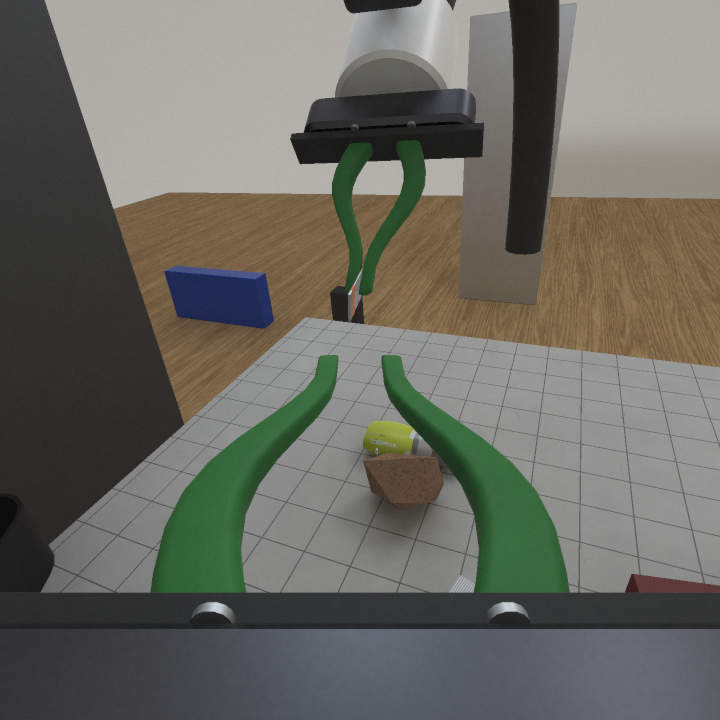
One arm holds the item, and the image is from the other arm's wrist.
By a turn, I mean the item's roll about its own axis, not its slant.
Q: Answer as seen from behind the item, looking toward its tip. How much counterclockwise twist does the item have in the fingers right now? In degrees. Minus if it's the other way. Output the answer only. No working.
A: +6.0
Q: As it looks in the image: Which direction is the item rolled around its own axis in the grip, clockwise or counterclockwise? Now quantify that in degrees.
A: 6.0 degrees clockwise
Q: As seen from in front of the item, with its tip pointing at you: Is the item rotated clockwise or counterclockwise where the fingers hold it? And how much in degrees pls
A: 6.0 degrees clockwise
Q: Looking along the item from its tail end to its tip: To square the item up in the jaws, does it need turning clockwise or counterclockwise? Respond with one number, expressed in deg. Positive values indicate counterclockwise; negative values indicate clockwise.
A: -6.0
